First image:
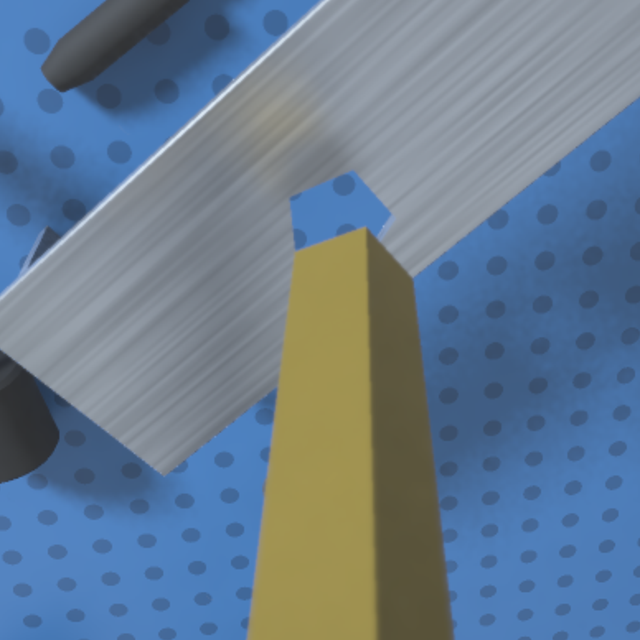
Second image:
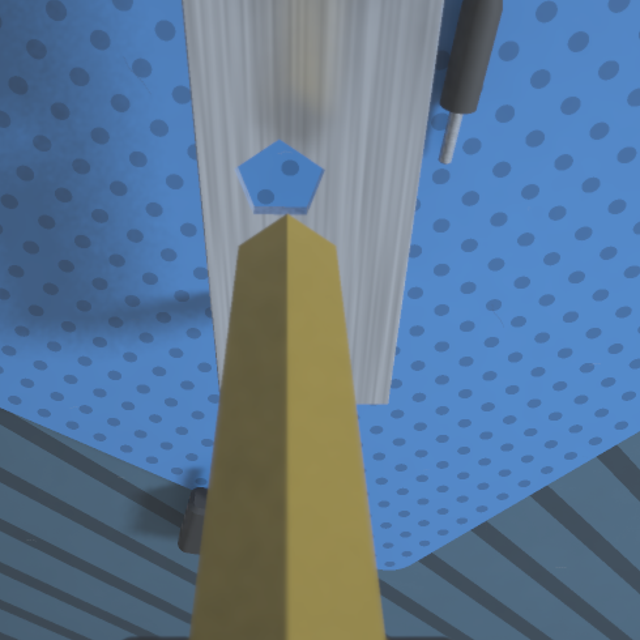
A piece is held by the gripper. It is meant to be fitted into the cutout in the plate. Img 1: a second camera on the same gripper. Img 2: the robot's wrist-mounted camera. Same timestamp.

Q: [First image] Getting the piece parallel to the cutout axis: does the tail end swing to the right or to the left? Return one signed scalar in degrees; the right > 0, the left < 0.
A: 8
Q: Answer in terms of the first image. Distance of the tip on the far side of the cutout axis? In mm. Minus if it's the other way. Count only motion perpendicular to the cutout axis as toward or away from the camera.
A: -2.3
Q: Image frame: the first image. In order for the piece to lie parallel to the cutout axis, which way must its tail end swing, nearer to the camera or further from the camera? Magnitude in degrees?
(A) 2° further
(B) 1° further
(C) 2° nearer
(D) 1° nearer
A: C
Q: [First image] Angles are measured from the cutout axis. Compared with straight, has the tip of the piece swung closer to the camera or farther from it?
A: closer
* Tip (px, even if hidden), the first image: (349, 278)
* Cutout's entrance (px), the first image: (339, 224)
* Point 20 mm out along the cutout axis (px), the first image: (351, 266)
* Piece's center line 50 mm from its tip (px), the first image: (347, 488)
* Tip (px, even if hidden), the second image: (287, 257)
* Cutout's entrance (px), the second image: (279, 182)
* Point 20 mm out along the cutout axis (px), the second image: (276, 230)
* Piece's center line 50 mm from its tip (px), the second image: (287, 422)
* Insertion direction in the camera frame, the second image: [0.02, -0.66, 0.75]
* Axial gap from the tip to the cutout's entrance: 29.3 mm
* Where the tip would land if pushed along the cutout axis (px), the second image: (290, 182)
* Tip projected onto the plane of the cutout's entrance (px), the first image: (331, 215)
